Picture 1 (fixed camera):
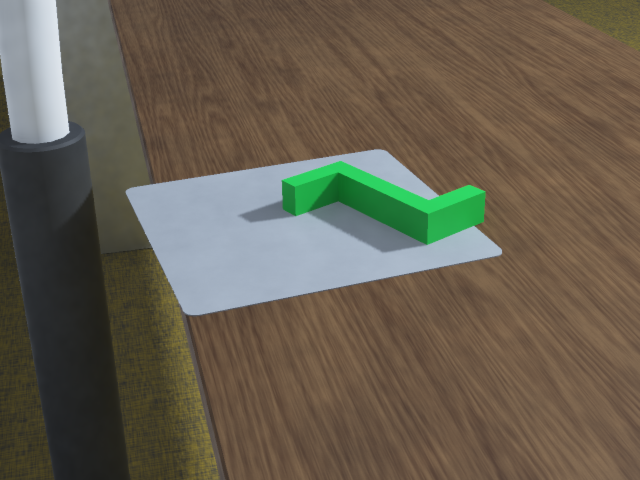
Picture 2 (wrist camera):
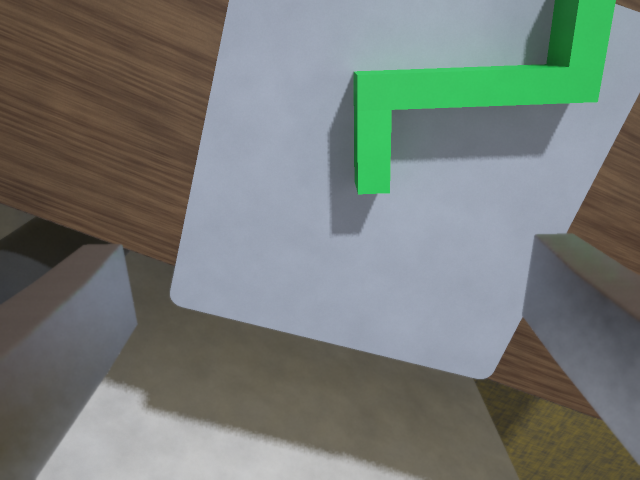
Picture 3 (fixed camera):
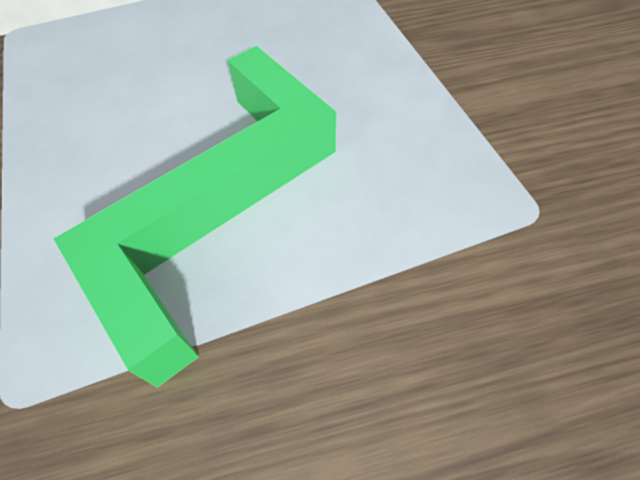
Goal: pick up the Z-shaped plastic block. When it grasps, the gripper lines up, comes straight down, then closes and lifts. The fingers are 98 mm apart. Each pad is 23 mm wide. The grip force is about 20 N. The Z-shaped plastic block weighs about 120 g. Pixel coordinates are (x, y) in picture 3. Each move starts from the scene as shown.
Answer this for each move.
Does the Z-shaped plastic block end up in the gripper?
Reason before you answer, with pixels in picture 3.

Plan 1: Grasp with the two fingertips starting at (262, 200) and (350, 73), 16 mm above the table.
Way in: clear.
The fingers overlap it by 13 mm from their tips.
They meet a corner or a slope.
That's too steep for friction to hold.
Answer: No

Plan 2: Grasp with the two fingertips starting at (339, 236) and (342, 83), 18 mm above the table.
Way in: clear.
The fingers overlap it by 11 mm from their tips.
They only catch its edge, so the first finger pushes it aside.
Answer: No

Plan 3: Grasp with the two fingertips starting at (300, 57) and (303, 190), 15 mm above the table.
Way in: clear.
The fingers overlap it by 14 mm from their tips.
They only catch its edge, so the first finger pushes it aside.
Answer: No

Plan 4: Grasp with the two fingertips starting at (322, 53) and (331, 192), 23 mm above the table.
Way in: clear.
The fingers overlap it by 6 mm from their tips.
They meet a corner or a slope.
That's too steep for friction to hold.
Answer: No

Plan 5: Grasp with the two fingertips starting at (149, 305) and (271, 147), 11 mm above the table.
Way in: a finger hits the Z-shaped plastic block at (261, 119).
Answer: No

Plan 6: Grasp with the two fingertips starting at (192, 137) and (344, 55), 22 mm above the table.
Way in: clear.
The fingers overlap it by 7 mm from their tips.
Width at the pads: 19 mm
Once gripped, the pads press on it head-on.
Weight: about 120 g
Center of mass: (214, 189), 65 mm horizontally from the middle of where it's gripped
The pads can hold that.
Answer: Yes

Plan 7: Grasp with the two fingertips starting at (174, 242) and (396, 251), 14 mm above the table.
Way in: a finger hits the Z-shaped plastic block at (169, 203).
Answer: No

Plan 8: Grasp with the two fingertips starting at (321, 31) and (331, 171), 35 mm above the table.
Way in: clear.
Between the pads: nothing. They close 6 mm short of it.
Answer: No
